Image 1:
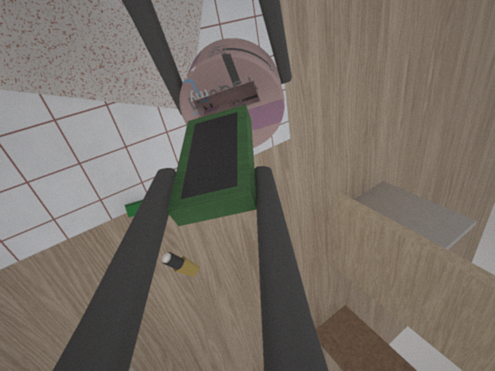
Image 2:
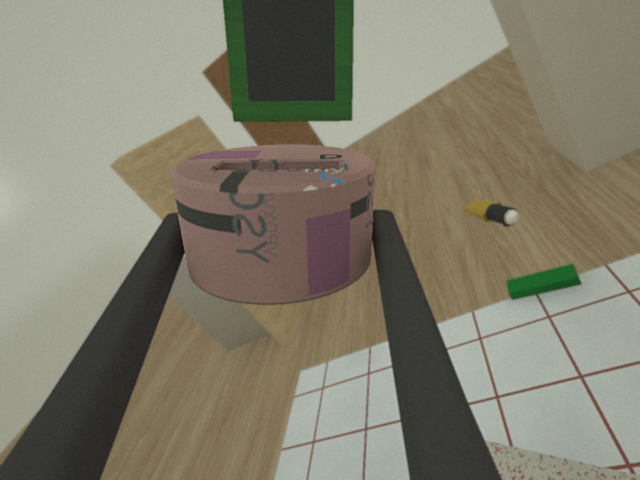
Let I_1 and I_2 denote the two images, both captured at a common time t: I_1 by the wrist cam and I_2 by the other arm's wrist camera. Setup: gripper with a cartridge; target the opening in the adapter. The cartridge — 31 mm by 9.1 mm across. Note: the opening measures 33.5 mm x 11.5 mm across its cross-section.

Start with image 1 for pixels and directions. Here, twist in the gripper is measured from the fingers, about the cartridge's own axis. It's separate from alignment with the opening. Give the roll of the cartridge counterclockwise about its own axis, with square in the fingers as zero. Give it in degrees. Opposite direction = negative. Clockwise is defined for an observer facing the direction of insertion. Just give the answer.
16

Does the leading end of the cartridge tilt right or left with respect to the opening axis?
Left

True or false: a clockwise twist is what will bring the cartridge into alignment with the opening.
False

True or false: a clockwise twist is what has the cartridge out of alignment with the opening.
True

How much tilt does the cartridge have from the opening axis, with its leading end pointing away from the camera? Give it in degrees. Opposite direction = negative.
-4

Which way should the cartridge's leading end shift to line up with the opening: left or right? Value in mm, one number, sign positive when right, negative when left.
2.1

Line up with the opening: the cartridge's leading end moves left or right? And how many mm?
Right, 2.1 mm

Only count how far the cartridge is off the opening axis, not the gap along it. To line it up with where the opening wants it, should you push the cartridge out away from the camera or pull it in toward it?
Pull in

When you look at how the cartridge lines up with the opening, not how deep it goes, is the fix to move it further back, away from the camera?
No
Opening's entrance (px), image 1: (226, 101)
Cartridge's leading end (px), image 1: (219, 120)
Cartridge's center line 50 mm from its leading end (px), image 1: (213, 192)
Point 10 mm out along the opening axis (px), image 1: (225, 110)
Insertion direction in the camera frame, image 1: [-0.02, -0.65, 0.76]
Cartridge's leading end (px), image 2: (294, 121)
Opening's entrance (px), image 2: (279, 164)
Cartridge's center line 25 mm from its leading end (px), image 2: (290, 16)
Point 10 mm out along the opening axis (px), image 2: (276, 126)
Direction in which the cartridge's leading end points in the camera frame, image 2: [0.01, 0.95, 0.32]
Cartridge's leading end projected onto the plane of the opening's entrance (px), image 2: (296, 161)
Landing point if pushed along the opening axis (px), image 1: (221, 110)
